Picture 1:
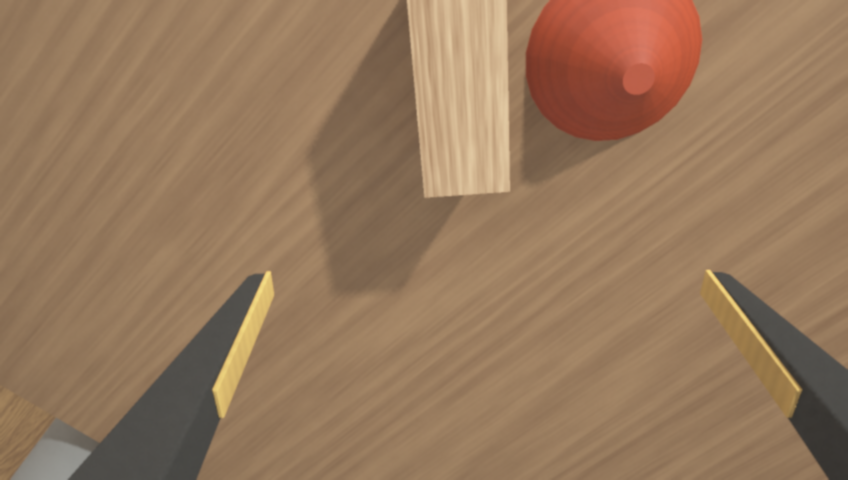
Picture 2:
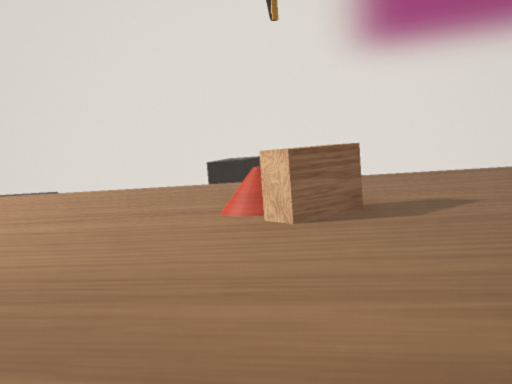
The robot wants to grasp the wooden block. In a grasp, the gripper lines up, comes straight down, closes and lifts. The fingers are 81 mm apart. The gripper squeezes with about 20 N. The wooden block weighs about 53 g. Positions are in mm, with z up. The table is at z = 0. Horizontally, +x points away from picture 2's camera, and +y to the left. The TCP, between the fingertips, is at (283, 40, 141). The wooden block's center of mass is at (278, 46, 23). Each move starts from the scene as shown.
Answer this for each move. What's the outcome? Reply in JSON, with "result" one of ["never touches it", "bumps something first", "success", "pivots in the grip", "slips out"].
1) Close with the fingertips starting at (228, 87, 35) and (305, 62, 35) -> {"result": "slips out"}
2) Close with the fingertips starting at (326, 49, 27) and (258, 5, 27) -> {"result": "success"}
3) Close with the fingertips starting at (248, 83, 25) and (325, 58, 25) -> {"result": "slips out"}
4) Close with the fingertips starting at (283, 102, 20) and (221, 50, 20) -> {"result": "never touches it"}
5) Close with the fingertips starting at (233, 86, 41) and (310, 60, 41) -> {"result": "slips out"}
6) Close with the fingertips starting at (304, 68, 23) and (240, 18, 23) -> {"result": "success"}
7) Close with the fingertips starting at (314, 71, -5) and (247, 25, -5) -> {"result": "bumps something first"}
